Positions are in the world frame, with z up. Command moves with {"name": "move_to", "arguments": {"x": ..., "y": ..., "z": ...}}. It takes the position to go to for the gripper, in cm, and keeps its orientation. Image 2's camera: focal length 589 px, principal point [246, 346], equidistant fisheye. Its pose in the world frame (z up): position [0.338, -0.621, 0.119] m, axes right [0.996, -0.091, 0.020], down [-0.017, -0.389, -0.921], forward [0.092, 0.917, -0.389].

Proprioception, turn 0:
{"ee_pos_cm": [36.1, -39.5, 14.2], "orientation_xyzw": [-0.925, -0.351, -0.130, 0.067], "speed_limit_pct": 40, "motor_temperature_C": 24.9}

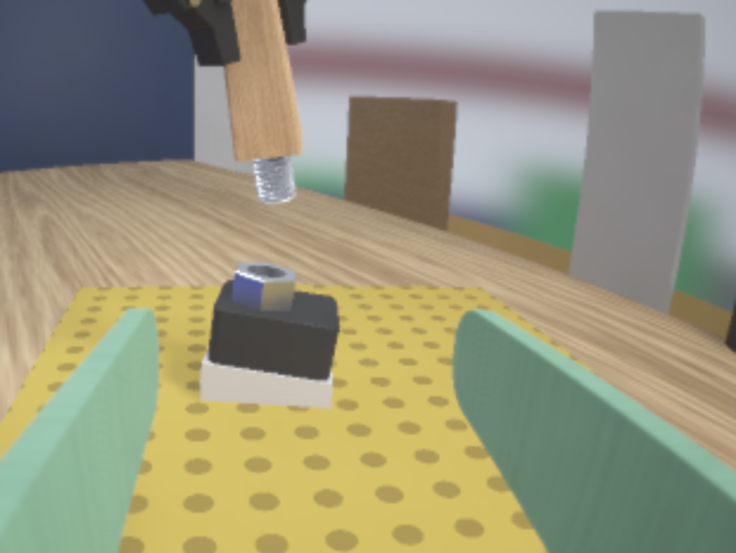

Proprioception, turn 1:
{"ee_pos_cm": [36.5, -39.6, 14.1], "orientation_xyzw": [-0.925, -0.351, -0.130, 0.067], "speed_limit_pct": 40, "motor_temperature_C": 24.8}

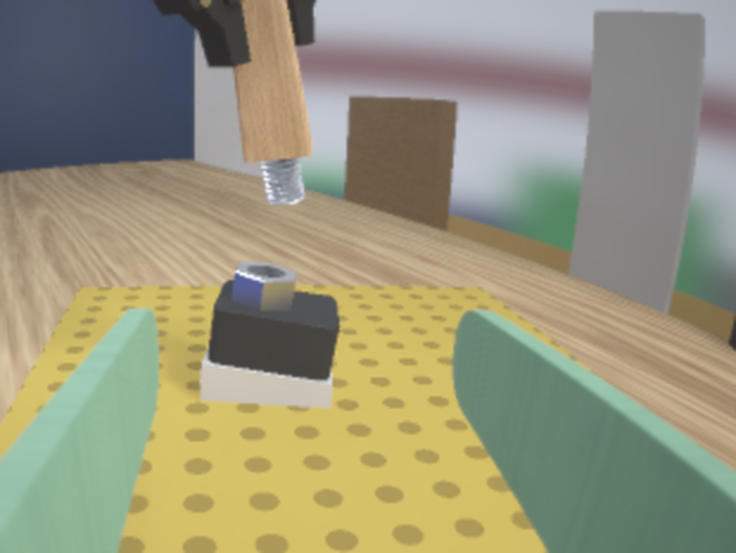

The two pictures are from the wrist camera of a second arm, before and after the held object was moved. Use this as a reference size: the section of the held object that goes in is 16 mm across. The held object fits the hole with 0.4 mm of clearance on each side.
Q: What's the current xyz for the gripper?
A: [36.5, -39.6, 14.1]

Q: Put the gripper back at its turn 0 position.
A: {"name": "move_to", "arguments": {"x": 36.1, "y": -39.5, "z": 14.2}}

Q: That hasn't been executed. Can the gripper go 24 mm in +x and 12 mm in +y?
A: {"name": "move_to", "arguments": {"x": 38.9, "y": -38.4, "z": 14.1}}
